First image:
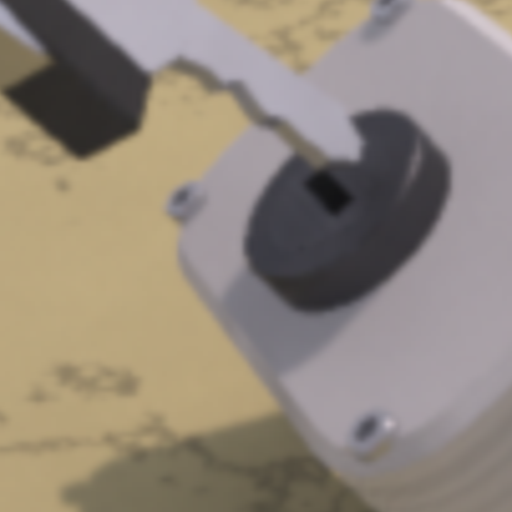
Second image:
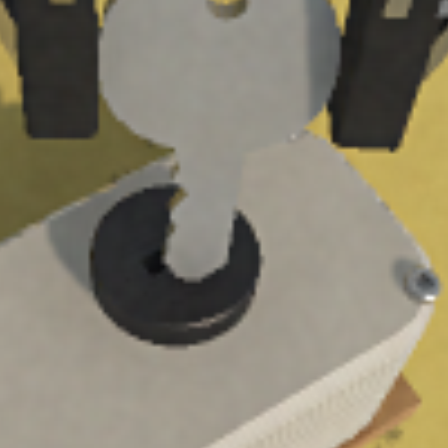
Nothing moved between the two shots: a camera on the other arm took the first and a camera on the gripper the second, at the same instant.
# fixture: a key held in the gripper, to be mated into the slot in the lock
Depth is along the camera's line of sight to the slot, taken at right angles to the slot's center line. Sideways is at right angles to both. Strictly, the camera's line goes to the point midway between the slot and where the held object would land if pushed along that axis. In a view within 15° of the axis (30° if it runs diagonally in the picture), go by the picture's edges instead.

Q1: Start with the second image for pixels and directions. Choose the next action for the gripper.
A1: Tilt the key's back end 13.7° to the near side, pivoting on its tip. Roll it 34.2° counterclockwise, as seen from its back end. Shift the key 1.9 mm left and 3.7 mm to the far side. Then guide it straight in.

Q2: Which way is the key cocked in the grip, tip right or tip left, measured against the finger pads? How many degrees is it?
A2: Left, 2.5°
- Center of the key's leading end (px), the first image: [353, 156]
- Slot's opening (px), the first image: [328, 191]
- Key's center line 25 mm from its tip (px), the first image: [141, 9]
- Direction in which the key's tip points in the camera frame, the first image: [0.75, 0.50, 0.42]
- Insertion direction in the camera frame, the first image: [0.58, 0.58, 0.57]
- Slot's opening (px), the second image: [176, 252]
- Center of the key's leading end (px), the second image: [188, 273]
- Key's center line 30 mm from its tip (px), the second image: [215, 74]
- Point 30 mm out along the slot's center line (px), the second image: [194, 100]
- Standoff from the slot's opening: 1.4 mm
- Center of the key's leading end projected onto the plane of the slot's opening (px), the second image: [188, 279]
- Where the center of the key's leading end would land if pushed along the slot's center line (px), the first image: [362, 166]

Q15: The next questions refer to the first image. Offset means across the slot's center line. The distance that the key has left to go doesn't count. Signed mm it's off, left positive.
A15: -4.0 mm
